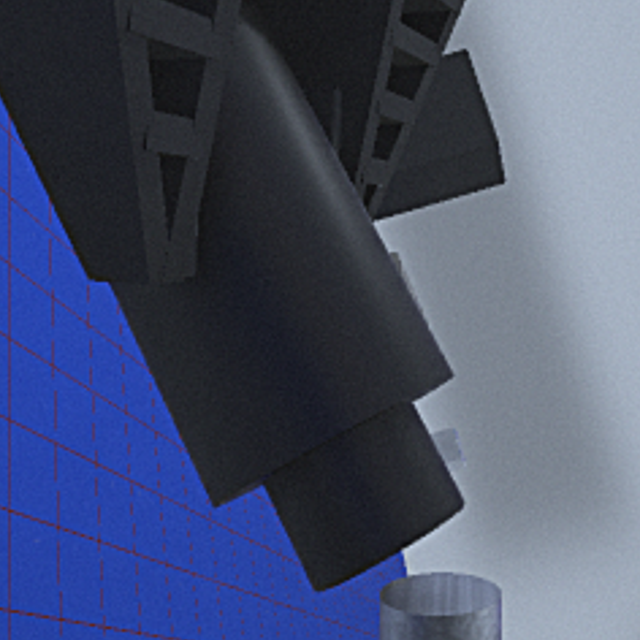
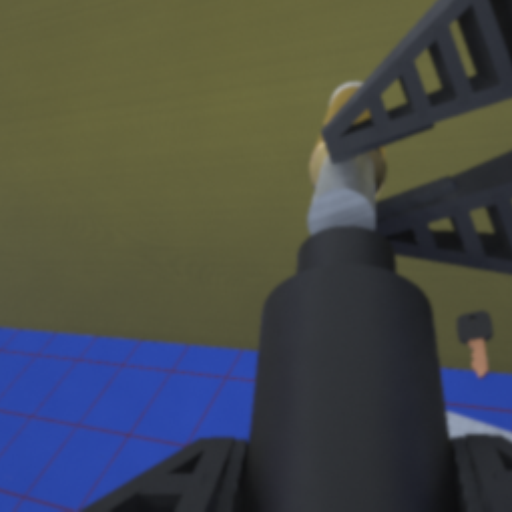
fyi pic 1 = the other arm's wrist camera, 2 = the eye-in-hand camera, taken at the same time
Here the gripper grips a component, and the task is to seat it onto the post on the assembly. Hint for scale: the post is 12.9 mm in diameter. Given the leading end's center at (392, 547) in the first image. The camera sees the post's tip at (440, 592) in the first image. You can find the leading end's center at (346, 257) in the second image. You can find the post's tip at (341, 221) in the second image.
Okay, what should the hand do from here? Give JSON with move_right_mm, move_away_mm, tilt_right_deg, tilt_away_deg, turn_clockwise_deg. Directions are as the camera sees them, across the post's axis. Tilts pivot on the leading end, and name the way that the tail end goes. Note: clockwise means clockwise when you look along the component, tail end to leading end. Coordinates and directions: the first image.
{"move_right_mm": 5.1, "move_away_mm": -1.0, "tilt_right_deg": 28, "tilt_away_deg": -10, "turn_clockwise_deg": 0}
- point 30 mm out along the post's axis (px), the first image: (440, 305)
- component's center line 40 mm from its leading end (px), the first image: (229, 223)
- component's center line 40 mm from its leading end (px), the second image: (350, 504)
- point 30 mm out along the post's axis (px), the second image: (332, 293)
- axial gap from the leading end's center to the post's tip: 4.5 mm
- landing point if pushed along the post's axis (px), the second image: (347, 248)
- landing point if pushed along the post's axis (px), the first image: (391, 590)

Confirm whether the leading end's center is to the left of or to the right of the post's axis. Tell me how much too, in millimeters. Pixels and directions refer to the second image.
right, 1.6 mm
